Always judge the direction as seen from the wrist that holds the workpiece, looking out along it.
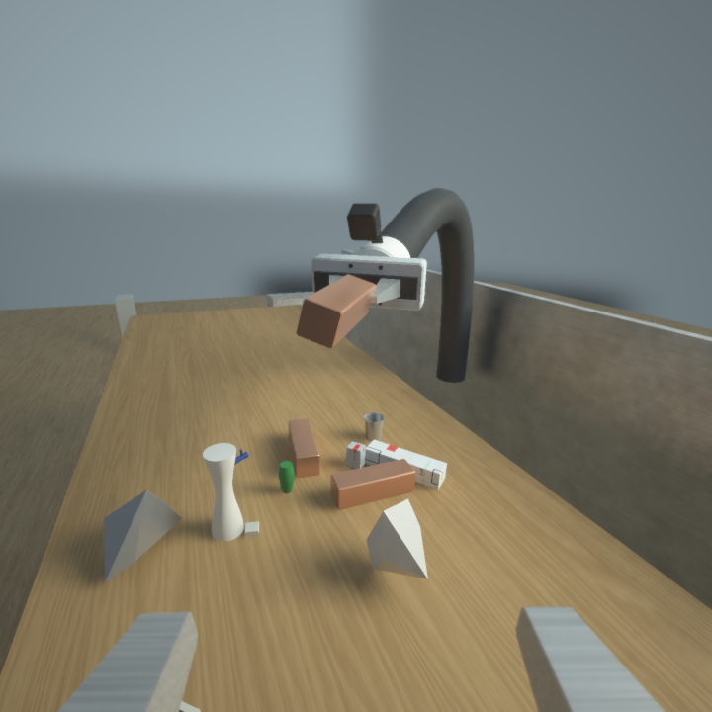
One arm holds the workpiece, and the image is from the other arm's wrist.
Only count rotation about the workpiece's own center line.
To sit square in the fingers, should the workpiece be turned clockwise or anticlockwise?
Clockwise
